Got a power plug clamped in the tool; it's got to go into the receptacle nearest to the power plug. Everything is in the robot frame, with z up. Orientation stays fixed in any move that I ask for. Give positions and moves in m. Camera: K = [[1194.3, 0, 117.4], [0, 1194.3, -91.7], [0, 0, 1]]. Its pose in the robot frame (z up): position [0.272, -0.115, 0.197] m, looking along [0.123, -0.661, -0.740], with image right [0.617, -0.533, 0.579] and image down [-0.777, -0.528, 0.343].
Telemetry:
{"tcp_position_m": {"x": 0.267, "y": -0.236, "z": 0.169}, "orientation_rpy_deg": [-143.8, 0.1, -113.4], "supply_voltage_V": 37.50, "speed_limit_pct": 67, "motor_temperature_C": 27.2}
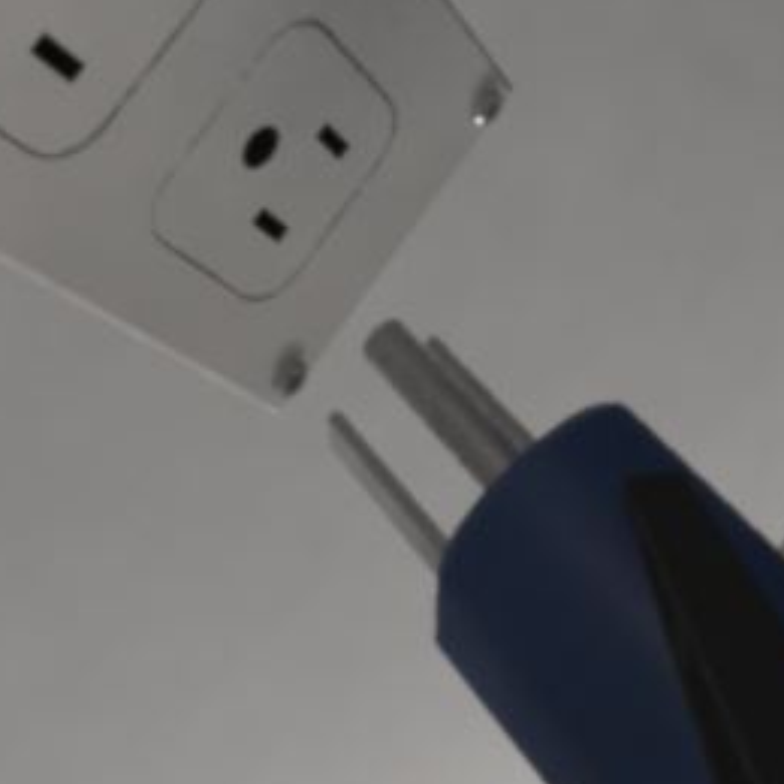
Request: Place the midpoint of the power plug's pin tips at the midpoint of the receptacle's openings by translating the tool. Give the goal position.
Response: {"x": 0.277, "y": -0.240, "z": 0.143}

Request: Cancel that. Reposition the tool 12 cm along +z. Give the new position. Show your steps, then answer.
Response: Now at {"x": 0.267, "y": -0.236, "z": 0.169}
Move by {"x": 0.000, "y": 0.000, "z": 0.120}
x: 0.267 + 0.000 = 0.267
y: -0.236 + 0.000 = -0.236
z: 0.169 + 0.120 = 0.289
Answer: {"x": 0.267, "y": -0.236, "z": 0.289}
